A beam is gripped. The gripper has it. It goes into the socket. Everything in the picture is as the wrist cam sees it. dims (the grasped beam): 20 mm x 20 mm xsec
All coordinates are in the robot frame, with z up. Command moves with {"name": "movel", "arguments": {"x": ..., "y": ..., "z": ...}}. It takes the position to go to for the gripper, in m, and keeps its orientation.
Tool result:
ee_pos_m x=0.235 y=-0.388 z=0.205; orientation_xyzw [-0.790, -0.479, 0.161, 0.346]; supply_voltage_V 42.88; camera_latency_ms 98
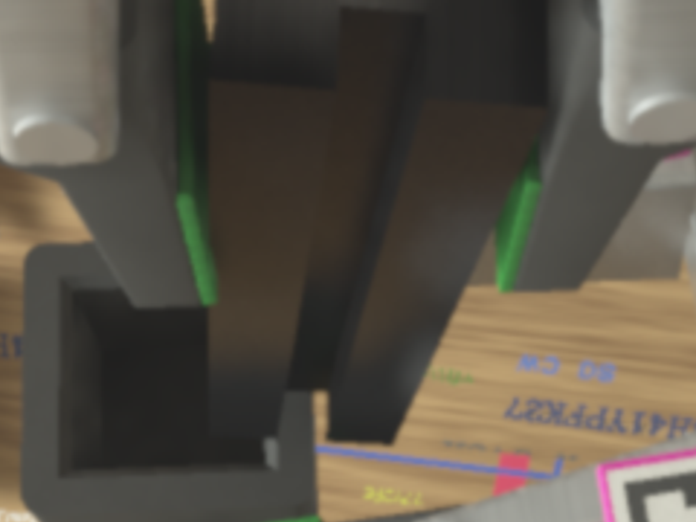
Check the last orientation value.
[-0.790, -0.479, 0.161, 0.346]
